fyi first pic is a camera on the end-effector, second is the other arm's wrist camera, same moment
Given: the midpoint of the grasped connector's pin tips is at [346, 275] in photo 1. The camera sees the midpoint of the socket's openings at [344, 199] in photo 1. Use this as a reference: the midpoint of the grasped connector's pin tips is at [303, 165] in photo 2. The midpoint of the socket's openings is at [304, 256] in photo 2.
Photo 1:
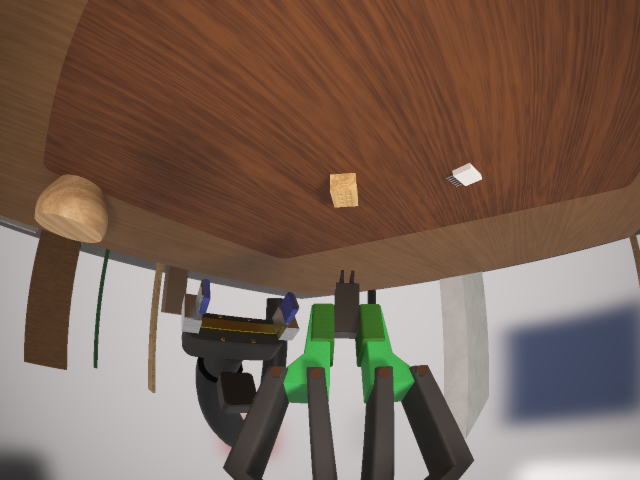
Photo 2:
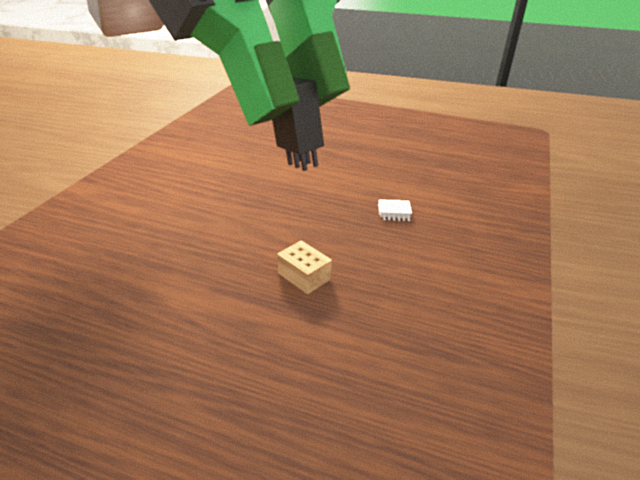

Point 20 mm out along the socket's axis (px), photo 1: [345, 231]
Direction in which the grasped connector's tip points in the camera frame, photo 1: [0.05, -0.86, 0.50]
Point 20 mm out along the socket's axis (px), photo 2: [304, 218]
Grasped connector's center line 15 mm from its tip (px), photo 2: [297, 127]
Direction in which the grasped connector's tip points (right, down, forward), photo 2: [0.13, 0.86, 0.49]
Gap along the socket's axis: 44.1 mm
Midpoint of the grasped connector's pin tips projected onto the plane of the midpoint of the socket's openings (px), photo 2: [302, 255]
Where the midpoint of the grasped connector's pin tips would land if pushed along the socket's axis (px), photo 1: [344, 198]

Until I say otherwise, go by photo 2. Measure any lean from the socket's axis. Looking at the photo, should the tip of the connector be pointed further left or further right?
It should be pointed further left.

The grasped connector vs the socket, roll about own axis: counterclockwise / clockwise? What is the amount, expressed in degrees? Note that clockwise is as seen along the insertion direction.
9° clockwise

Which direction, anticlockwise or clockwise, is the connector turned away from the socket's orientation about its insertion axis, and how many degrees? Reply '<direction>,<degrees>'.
clockwise,9

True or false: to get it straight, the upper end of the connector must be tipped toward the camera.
True

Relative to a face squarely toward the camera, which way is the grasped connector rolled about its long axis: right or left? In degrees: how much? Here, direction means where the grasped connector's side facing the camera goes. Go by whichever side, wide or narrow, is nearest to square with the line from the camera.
31° right

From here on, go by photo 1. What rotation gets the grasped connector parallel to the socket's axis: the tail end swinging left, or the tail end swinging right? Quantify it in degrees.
2° right

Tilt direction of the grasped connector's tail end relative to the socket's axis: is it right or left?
Left
